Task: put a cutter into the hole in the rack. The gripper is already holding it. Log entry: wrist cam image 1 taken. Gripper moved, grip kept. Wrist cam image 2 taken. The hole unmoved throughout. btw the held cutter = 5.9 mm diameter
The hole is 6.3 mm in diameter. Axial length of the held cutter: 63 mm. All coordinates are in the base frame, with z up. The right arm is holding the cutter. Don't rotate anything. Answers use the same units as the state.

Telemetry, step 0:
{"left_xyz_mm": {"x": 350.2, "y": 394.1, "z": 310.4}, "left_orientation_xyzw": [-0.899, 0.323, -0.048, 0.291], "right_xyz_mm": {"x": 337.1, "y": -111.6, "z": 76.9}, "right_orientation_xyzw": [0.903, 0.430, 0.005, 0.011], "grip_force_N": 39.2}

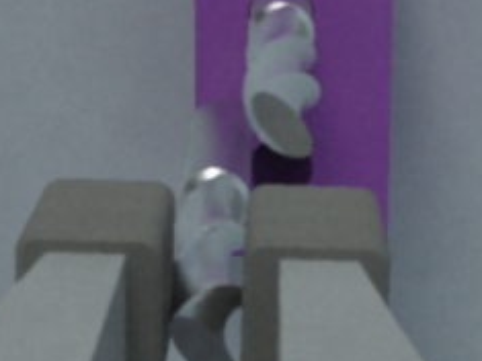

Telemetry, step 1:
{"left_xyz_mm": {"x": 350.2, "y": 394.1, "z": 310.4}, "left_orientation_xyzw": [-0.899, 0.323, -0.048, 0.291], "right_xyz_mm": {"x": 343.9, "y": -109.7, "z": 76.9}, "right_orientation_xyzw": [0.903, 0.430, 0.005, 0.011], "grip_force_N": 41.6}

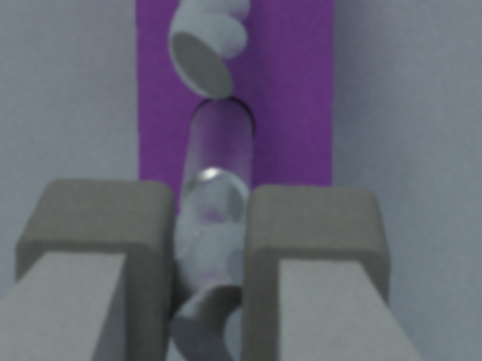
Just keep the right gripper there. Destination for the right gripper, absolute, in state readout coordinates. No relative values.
{"x": 343.9, "y": -109.7, "z": 76.9}
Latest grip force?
41.6 N
